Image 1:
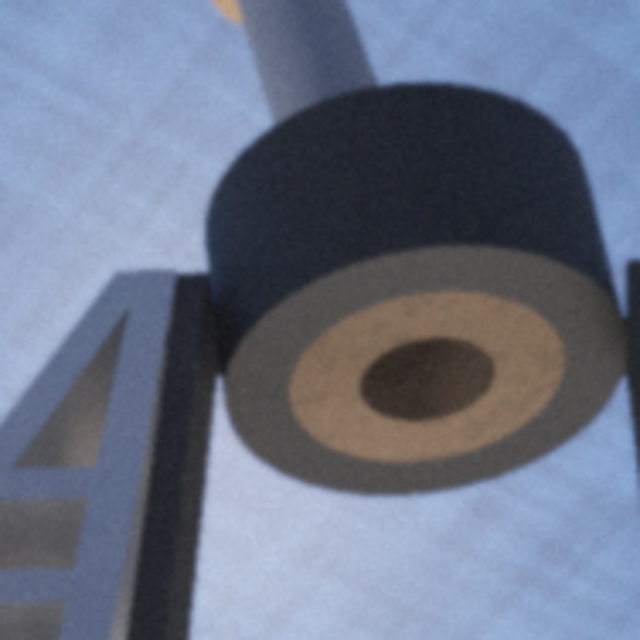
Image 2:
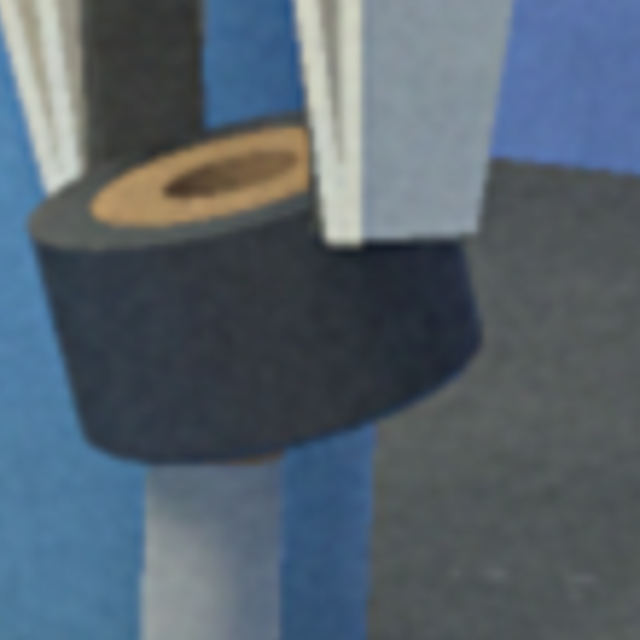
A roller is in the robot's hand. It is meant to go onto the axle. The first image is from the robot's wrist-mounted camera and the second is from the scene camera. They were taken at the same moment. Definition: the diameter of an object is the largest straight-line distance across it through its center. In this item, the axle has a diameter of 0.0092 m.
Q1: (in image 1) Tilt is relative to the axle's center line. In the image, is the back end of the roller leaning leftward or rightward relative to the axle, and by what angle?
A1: Leftward, 7°

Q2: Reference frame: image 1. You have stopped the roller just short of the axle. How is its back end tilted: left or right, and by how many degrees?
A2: Left, 7°

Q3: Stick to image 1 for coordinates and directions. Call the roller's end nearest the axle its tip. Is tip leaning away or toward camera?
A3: toward

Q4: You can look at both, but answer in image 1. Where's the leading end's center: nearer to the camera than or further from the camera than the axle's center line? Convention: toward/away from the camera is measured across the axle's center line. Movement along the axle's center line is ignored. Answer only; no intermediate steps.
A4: nearer

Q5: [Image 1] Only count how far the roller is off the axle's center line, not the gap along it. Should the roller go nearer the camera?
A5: No
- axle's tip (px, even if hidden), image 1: (369, 233)
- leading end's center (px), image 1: (396, 211)
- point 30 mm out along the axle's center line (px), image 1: (455, 485)
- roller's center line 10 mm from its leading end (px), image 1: (416, 319)
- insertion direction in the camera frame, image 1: [-0.20, -0.61, 0.77]
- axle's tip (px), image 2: (216, 451)
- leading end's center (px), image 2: (284, 392)
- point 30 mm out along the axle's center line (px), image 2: (231, 2)
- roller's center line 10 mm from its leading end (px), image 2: (249, 251)
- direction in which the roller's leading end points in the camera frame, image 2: [0.23, 0.89, 0.38]
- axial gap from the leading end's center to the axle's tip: 4 mm
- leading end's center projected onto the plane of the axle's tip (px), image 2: (282, 451)
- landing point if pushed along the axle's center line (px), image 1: (386, 182)

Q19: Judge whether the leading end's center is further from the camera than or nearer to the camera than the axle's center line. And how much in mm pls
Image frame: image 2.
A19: 1 mm further

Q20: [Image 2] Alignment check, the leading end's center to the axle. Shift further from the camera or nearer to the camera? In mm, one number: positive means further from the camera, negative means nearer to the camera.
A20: -1

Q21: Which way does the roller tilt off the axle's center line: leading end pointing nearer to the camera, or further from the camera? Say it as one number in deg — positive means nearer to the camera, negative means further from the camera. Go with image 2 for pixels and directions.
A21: -5

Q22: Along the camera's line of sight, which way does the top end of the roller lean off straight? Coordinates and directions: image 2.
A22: Toward the camera
